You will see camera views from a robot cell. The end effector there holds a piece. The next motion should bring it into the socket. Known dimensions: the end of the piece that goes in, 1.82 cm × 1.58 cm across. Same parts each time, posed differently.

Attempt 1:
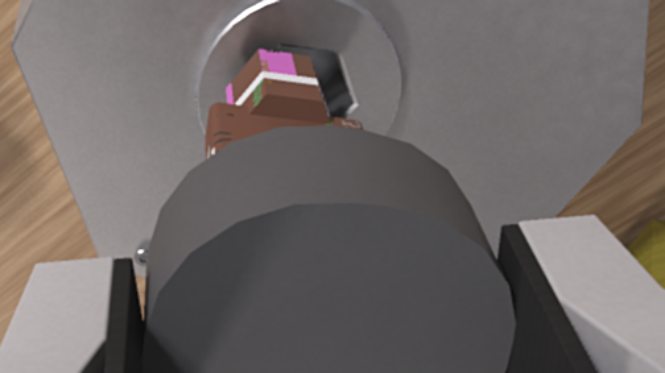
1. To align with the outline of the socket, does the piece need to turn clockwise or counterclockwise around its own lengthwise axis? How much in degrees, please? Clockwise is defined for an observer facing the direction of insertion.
0 deg
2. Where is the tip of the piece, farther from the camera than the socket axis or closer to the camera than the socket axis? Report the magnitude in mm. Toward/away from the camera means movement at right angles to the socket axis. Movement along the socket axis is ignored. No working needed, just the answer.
4.0 mm closer
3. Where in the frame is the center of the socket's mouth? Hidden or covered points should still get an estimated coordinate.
(299, 98)
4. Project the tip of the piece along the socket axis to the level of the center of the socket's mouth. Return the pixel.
(273, 85)

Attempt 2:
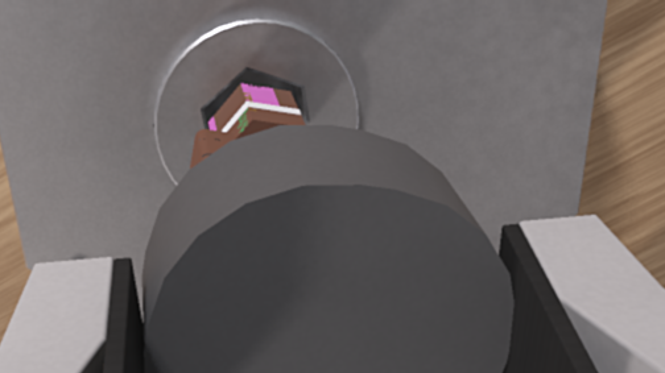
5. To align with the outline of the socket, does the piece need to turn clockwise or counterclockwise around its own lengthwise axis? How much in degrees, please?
9 deg clockwise
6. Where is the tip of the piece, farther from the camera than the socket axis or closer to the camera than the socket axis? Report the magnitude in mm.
0.5 mm closer
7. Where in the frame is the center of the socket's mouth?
(257, 126)
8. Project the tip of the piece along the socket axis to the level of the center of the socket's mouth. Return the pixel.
(255, 124)

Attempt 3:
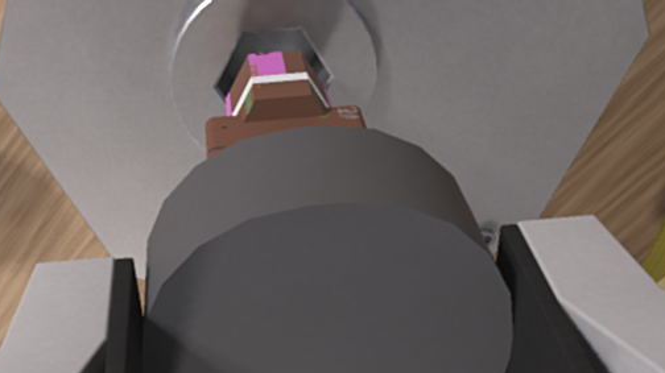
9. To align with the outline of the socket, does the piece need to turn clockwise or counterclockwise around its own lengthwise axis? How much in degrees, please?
0 deg
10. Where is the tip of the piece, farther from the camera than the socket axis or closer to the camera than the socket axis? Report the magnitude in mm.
0.0 mm
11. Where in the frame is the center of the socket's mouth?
(273, 81)
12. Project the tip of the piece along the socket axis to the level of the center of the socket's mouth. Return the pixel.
(273, 81)
